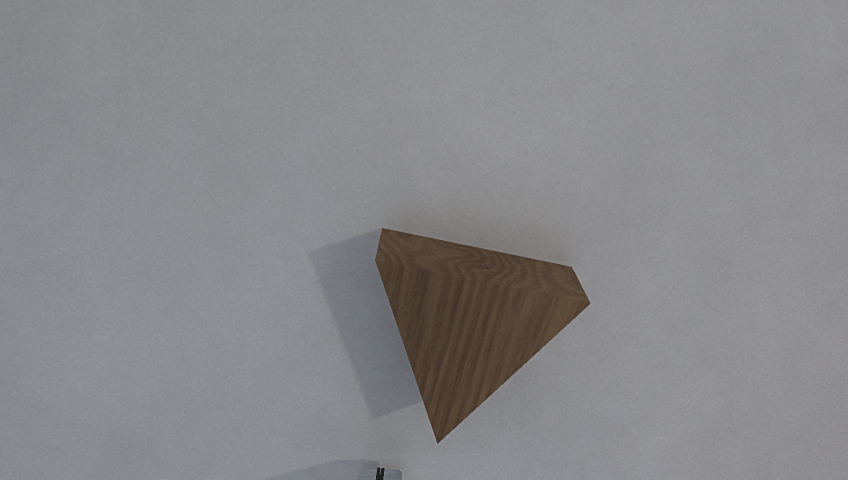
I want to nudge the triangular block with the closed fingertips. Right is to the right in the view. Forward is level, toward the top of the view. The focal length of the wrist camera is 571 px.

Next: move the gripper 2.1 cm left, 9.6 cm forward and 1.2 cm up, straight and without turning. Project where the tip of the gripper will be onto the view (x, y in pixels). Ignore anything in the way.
[252, 142]

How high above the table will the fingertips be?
1.8 cm

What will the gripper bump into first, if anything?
Nothing

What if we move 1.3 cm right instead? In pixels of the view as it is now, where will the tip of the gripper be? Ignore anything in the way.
[426, 476]
